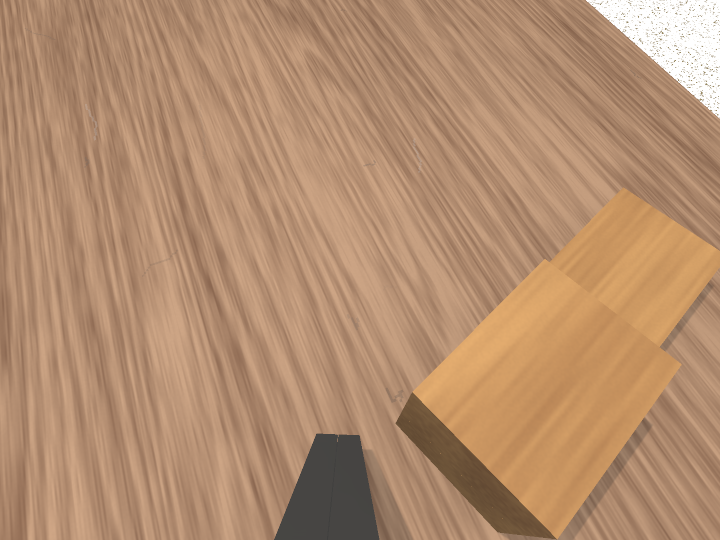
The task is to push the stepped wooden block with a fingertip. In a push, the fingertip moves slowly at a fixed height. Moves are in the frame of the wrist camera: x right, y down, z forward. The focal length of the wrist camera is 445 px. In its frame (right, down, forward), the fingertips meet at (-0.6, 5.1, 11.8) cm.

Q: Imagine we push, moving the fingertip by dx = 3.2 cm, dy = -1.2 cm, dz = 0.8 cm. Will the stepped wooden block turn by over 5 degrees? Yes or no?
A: No
